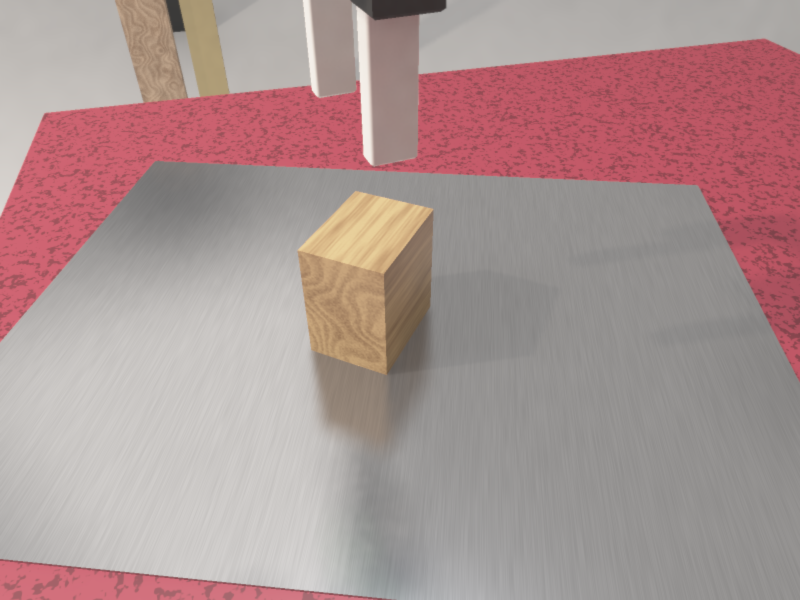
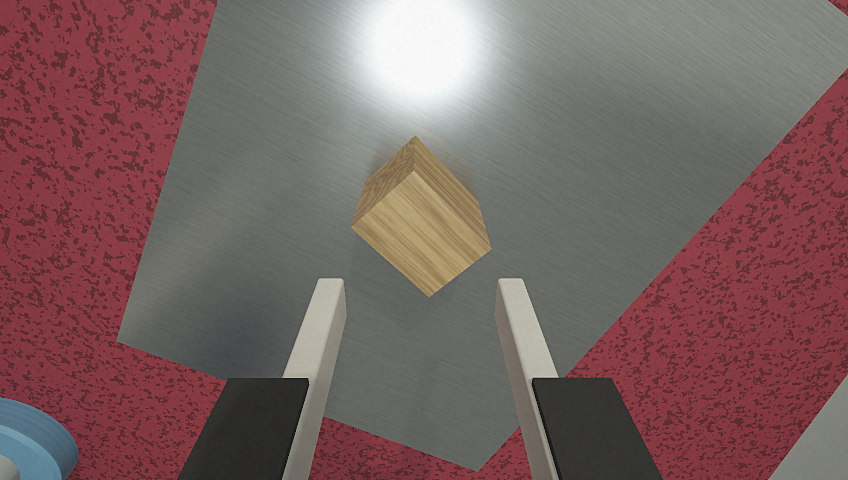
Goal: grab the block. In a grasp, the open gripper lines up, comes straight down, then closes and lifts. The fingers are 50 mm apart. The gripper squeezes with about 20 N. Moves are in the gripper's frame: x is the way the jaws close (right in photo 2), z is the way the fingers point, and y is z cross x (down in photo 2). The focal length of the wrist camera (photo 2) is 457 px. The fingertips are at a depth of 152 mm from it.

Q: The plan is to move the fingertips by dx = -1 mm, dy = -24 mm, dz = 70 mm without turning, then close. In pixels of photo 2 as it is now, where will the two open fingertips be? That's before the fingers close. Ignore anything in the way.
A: [363, 162] and [475, 162]

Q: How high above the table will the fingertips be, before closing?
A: 30 mm

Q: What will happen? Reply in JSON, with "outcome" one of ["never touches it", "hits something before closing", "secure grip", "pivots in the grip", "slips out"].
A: {"outcome": "slips out"}

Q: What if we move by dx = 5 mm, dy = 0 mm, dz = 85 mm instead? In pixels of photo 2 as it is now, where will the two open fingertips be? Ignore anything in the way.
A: [381, 199] and [481, 199]

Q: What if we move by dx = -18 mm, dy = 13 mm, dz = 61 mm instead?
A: [327, 245] and [435, 245]

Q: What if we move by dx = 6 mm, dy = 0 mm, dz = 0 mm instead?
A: [364, 297] and [514, 297]

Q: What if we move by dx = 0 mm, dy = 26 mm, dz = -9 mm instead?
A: [347, 375] and [493, 374]

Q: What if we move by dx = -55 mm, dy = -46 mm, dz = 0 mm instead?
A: [140, 163] and [316, 163]

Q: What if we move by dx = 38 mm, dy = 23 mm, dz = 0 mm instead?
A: [457, 349] and [597, 349]

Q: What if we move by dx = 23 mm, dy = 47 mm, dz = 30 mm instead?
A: [416, 347] and [529, 347]

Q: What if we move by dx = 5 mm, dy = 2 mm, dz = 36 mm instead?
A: [372, 250] and [495, 250]
